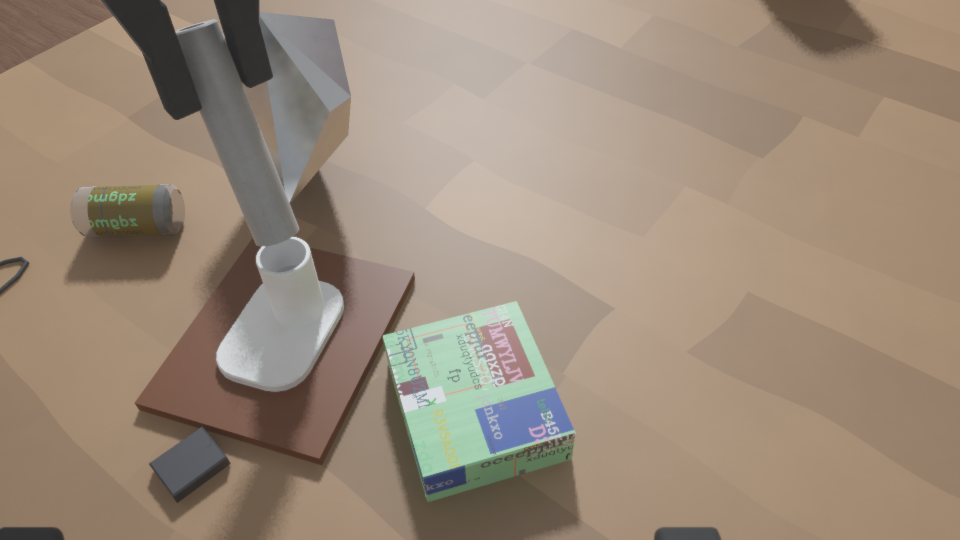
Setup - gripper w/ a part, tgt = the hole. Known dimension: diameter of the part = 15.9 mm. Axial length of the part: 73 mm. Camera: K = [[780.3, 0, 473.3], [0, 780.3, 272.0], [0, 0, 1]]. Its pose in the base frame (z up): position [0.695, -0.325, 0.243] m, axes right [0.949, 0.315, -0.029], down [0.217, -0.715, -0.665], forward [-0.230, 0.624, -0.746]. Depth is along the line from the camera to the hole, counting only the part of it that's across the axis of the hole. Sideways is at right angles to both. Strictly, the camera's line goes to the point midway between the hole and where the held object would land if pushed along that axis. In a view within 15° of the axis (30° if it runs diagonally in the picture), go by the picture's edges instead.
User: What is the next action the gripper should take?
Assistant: Swing the part's back end 5° to the right and 24° nearer to the camera, pivoting on its bottom. Then push it straight in.
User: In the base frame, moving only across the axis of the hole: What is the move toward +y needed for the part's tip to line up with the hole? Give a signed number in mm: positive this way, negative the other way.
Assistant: -0.2
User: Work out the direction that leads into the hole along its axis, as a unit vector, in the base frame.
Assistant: [0.00, 0.00, -1.00]
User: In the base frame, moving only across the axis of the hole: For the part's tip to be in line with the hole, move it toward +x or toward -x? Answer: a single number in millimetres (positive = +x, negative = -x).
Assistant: -0.1
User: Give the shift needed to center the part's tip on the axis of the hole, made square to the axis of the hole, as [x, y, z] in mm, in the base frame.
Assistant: [-0.1, -0.2, 0.0]
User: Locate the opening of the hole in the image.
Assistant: [282, 255]
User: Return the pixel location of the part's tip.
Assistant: [277, 235]
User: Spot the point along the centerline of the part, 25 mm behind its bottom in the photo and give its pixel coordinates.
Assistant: [250, 170]
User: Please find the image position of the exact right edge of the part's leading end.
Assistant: [299, 227]
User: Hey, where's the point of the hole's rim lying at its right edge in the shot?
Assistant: [305, 248]
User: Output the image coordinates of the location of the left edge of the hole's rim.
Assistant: [259, 261]
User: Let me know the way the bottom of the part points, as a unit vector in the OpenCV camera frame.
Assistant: [0.25, 0.86, 0.44]
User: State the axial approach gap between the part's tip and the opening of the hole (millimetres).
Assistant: 9.8 mm
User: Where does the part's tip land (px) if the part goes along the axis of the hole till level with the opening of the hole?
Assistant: [283, 254]
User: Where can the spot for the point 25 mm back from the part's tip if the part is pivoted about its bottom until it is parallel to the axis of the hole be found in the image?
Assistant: [261, 182]
